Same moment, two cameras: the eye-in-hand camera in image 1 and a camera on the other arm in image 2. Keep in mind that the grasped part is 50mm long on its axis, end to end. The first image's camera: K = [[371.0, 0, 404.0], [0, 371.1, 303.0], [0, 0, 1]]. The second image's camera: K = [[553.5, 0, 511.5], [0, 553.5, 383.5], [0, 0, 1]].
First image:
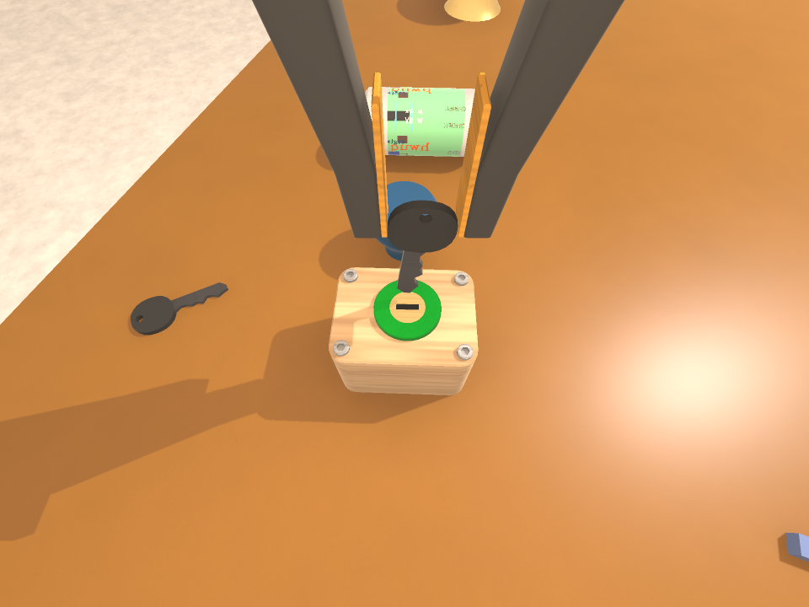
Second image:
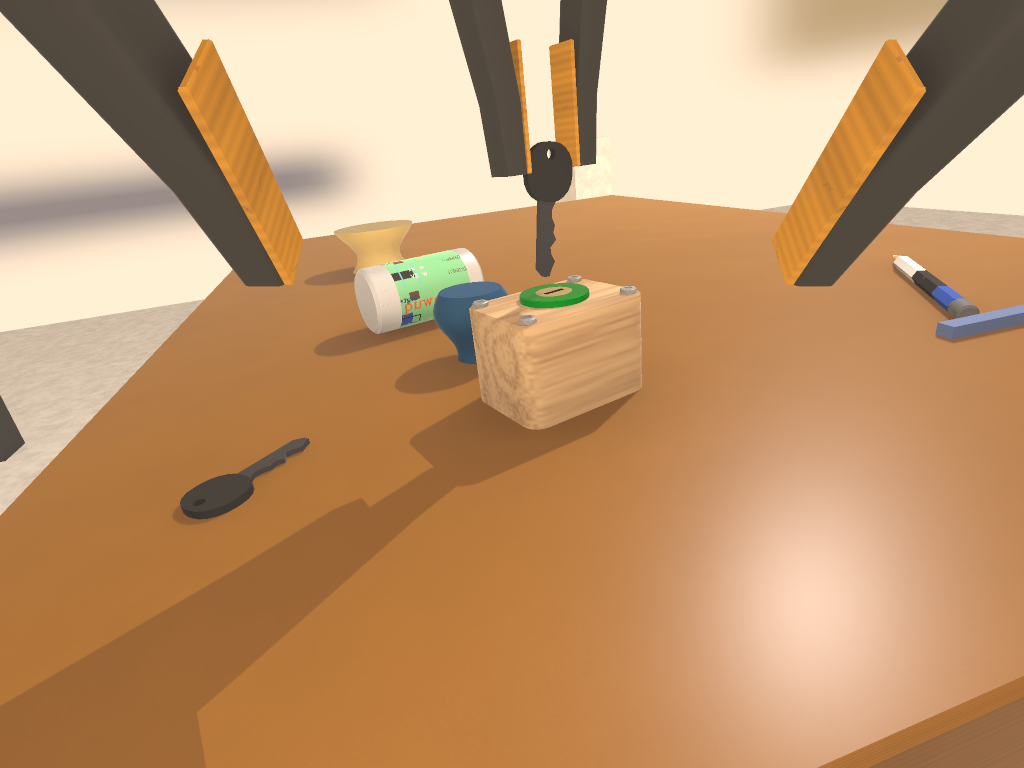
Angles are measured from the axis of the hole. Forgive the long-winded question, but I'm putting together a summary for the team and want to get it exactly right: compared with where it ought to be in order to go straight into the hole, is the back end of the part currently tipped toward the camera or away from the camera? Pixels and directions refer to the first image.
Toward
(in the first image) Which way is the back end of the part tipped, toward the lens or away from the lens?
Toward the lens
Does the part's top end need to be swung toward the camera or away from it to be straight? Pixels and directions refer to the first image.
The top end needs to be swung away from the camera.
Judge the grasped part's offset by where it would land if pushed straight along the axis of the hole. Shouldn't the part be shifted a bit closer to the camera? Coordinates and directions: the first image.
Yes
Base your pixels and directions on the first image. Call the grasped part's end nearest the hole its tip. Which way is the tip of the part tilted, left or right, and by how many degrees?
Left, 7 degrees
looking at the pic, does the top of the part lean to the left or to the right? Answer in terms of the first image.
right
